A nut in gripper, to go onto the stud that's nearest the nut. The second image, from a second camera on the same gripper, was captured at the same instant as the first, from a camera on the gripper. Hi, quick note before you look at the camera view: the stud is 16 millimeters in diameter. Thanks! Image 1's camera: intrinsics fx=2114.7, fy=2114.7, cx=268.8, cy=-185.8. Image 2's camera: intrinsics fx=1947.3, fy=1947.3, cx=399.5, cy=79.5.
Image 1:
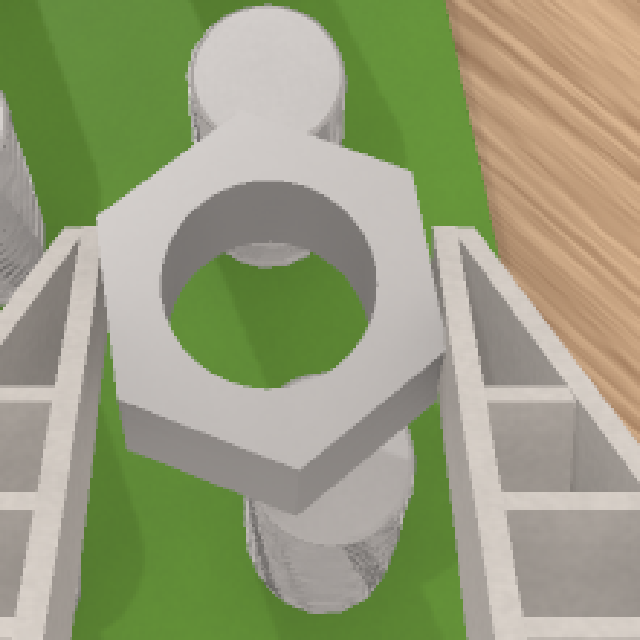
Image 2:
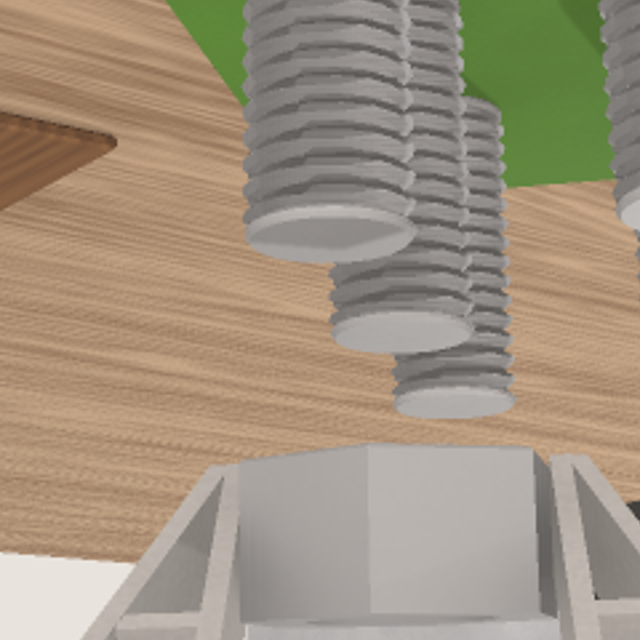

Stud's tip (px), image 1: [329, 456]
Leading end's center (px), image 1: [268, 338]
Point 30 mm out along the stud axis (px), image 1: [339, 372]
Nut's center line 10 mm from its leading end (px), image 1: [268, 297]
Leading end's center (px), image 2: [398, 462]
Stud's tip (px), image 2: [330, 240]
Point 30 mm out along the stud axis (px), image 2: [334, 582]
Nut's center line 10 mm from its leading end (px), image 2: [401, 578]
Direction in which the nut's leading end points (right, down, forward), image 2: [-0.02, -0.95, 0.31]
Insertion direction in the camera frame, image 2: [-0.03, -0.93, 0.36]
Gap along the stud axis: 19 mm
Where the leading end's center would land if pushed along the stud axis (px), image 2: [393, 256]
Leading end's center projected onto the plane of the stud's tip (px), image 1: [268, 394]

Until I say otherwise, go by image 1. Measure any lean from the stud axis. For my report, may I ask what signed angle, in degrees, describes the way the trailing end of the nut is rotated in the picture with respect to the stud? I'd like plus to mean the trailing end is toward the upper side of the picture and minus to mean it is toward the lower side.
+4°

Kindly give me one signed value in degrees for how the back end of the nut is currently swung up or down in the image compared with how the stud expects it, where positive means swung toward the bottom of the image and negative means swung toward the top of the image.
-4°

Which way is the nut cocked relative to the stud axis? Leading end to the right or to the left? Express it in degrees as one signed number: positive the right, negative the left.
0

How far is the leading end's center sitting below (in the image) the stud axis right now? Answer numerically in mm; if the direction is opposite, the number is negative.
-6

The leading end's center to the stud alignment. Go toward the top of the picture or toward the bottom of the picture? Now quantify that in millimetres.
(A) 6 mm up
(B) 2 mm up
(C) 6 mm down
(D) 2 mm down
C

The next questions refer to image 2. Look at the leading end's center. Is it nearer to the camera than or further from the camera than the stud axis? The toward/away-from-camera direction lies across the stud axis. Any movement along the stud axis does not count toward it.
Further

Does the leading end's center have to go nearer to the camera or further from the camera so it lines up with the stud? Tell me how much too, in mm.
Nearer, 5 mm
